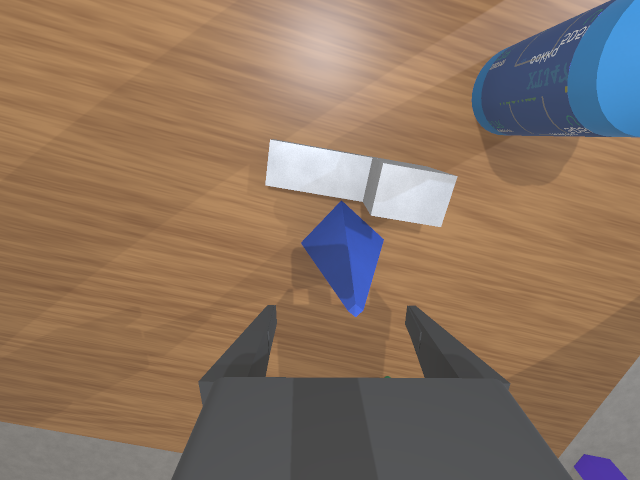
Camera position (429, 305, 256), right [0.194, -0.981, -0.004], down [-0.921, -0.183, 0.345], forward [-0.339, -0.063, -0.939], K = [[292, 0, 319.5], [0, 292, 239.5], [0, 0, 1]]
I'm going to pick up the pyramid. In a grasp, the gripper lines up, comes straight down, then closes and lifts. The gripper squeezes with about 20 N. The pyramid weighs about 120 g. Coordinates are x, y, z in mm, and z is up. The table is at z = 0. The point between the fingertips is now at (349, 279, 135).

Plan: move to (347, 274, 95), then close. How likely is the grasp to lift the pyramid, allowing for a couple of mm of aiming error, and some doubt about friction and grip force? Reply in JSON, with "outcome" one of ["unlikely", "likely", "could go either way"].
{"outcome": "unlikely"}
